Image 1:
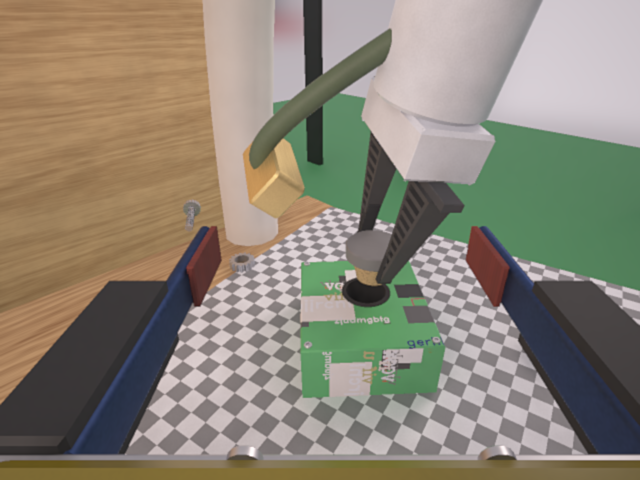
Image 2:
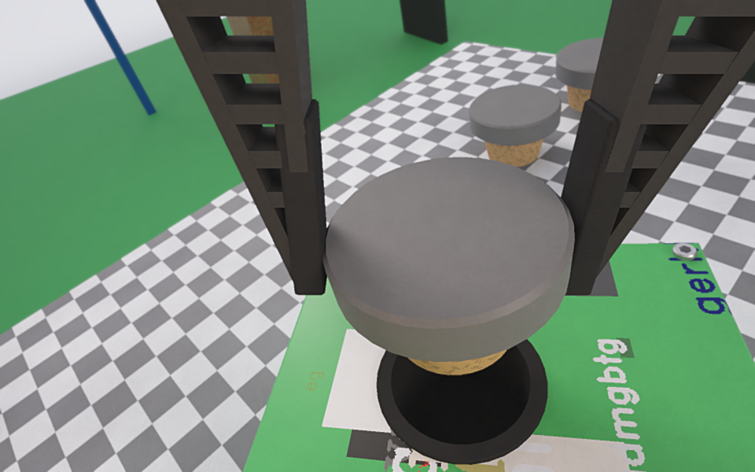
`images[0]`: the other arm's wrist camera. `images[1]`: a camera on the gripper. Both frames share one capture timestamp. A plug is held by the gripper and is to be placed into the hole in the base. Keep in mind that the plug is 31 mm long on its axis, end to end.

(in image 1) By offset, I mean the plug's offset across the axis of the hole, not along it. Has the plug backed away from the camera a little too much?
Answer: Yes
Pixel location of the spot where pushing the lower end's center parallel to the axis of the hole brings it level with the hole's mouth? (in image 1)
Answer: x=371, y=290
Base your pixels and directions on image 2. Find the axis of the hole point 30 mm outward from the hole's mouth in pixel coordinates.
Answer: x=448, y=298
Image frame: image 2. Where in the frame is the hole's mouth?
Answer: x=458, y=376
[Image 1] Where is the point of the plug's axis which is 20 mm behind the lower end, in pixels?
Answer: x=374, y=255
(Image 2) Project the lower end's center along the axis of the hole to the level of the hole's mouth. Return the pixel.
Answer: x=457, y=358
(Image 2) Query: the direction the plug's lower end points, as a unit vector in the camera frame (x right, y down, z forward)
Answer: [0.19, 0.72, 0.66]
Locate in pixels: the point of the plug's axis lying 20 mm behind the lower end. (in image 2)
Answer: x=445, y=262
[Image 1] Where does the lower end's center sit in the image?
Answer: x=372, y=275
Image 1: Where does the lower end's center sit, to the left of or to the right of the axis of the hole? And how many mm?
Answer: 4.9 mm right
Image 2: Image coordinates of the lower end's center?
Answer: x=452, y=321
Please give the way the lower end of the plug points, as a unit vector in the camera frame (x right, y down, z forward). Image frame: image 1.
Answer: [0.00, 0.87, 0.50]
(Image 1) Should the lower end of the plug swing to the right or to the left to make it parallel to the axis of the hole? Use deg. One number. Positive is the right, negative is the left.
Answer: 0.0
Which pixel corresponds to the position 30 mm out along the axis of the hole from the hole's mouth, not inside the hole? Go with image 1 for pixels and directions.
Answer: x=367, y=261
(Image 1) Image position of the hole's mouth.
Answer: x=365, y=290
